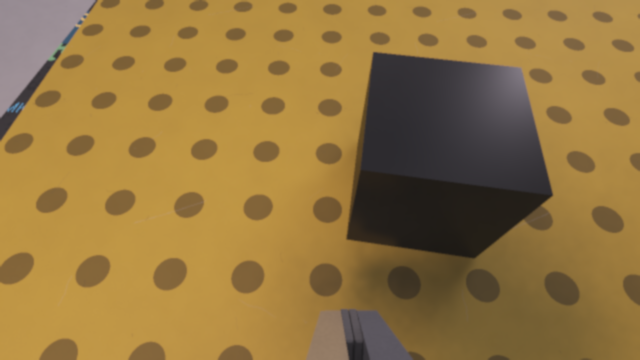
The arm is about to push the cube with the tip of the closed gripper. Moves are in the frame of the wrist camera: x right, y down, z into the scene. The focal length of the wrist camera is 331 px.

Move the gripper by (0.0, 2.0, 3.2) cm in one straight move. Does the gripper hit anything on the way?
No.
